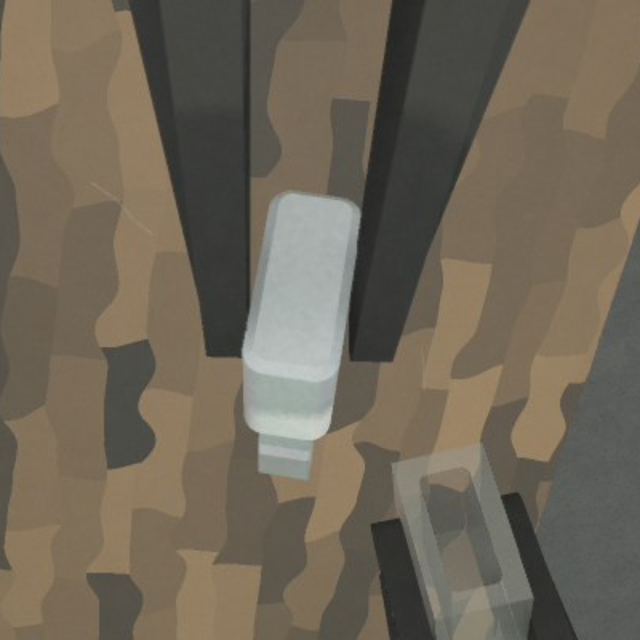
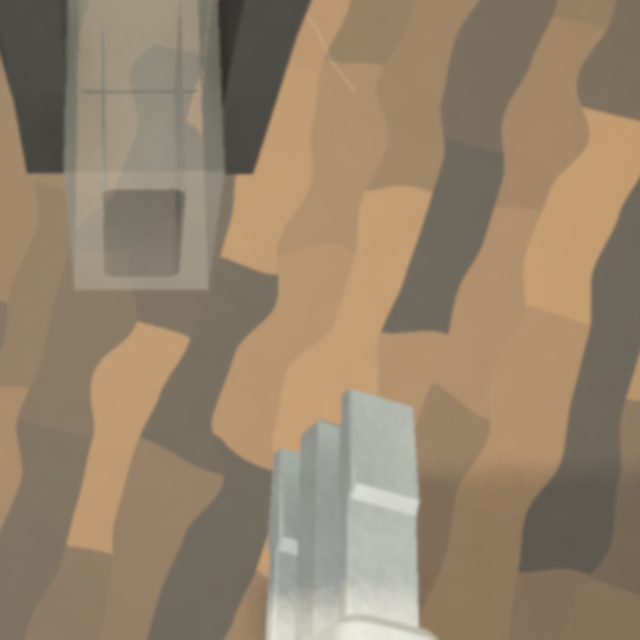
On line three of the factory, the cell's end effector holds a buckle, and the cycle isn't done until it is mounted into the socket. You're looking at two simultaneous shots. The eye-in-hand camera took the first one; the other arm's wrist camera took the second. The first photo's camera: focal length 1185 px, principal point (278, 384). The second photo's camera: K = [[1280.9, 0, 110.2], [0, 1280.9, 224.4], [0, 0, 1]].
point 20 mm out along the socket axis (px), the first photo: (460, 455)
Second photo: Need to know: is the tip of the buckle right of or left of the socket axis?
right
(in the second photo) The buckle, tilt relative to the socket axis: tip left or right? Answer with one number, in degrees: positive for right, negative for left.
5
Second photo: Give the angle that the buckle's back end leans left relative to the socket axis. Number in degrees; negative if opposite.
5
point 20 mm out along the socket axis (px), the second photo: (145, 464)
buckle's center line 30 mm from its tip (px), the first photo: (301, 313)
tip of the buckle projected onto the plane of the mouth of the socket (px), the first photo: (303, 468)
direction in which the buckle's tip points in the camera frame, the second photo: [0.12, -0.80, 0.59]
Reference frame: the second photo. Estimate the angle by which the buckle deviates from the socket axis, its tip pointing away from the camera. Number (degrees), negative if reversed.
10
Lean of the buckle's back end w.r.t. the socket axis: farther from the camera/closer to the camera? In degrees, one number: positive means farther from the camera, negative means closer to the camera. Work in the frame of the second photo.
-10
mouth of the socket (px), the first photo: (459, 527)
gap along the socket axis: 13 mm
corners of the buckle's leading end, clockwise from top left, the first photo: (276, 364), (325, 372), (308, 480), (258, 472)
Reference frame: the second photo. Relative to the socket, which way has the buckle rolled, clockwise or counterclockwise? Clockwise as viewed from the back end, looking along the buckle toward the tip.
clockwise
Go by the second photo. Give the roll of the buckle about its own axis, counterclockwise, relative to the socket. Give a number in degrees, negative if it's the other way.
-20
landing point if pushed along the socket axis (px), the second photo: (329, 298)
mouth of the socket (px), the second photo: (142, 235)
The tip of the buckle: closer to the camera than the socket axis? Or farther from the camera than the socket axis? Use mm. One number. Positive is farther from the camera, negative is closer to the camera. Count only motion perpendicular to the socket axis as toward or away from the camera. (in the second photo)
15
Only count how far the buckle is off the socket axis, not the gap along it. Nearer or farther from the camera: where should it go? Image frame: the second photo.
nearer
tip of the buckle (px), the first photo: (292, 421)
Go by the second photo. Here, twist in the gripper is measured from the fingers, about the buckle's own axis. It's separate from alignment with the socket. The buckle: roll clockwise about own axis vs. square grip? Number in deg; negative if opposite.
8
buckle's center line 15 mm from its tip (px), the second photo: (338, 593)
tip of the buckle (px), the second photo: (340, 432)
